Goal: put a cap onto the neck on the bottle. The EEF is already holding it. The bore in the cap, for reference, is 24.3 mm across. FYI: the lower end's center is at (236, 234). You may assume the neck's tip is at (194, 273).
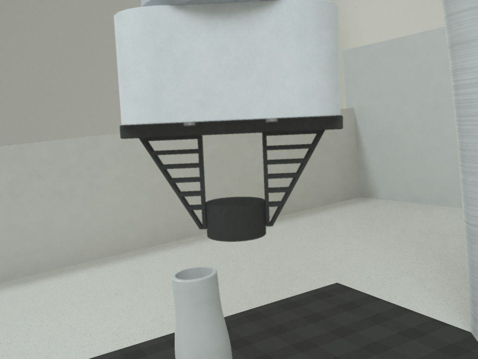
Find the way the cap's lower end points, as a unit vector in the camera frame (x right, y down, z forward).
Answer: [0.04, 0.99, 0.12]
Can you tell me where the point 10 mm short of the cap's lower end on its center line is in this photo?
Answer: (235, 213)
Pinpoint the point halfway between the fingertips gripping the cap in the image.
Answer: (236, 226)
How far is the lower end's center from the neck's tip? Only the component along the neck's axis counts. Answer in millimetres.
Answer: 18.6 mm
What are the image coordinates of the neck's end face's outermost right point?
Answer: (216, 270)
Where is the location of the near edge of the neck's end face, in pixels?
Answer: (193, 280)
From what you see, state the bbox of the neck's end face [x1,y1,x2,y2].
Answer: [172, 266, 216, 280]
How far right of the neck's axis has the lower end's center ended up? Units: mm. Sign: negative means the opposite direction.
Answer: 22.2
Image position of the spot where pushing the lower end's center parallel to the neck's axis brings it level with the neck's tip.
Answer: (240, 273)
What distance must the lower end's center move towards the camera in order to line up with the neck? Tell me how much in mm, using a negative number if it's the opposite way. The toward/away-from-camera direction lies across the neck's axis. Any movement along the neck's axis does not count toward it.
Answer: -9.4
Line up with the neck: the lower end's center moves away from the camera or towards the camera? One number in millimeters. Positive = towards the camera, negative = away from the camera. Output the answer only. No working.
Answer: -9.4
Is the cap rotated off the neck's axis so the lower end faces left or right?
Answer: left
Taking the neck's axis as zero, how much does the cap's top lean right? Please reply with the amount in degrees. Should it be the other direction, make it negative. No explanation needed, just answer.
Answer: 3
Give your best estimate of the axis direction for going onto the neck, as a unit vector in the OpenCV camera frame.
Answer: [0.10, 0.99, 0.12]
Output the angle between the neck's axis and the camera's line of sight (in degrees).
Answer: 73
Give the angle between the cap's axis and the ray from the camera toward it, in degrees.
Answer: 77
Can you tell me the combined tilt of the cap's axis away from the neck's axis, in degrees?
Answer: 3
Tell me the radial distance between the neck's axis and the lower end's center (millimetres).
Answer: 24.1
